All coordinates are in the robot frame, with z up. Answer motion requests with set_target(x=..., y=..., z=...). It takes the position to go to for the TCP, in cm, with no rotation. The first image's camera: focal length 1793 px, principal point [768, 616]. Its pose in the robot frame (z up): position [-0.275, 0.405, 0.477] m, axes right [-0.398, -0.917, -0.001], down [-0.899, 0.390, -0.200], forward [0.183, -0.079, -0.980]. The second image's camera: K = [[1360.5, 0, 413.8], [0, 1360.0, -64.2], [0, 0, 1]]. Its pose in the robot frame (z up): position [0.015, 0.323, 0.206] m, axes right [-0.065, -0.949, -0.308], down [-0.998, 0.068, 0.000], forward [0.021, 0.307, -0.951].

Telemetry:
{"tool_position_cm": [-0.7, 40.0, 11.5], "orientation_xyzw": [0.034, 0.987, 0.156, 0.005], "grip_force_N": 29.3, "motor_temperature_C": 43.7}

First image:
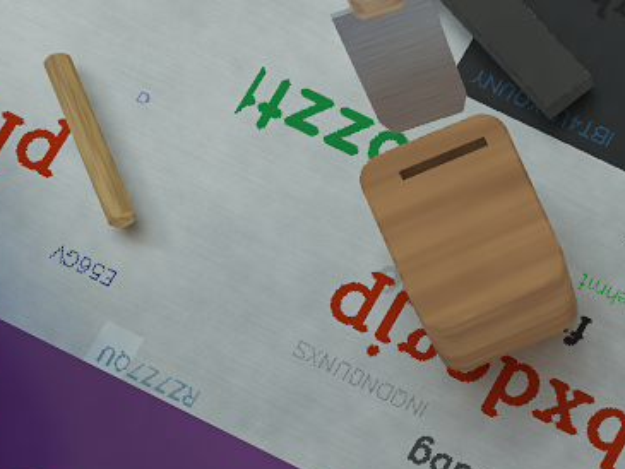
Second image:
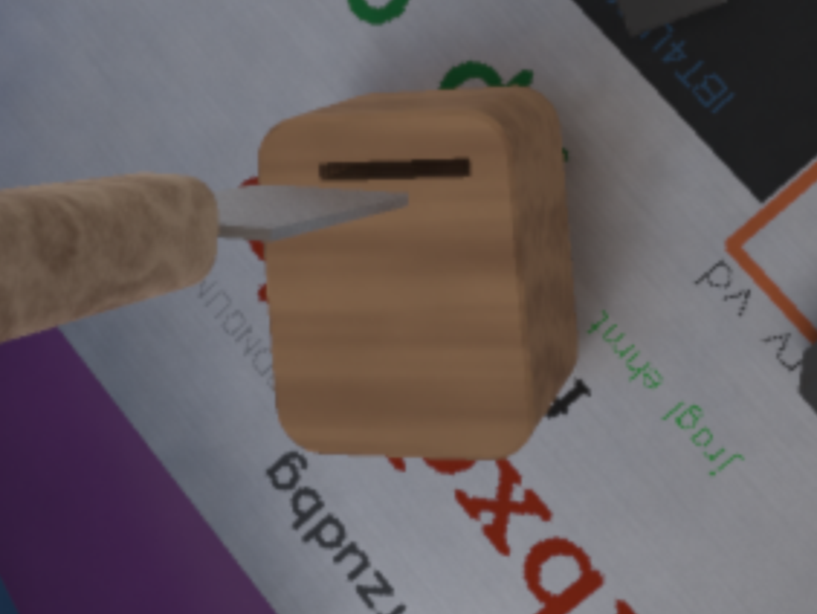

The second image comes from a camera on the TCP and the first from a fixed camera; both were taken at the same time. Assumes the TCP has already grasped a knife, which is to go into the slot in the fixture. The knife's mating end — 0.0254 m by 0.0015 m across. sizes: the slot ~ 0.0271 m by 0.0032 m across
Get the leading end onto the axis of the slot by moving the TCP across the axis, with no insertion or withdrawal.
set_target(x=-0.7, y=40.0, z=11.5)
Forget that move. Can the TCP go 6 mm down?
set_target(x=-0.7, y=40.0, z=10.9)
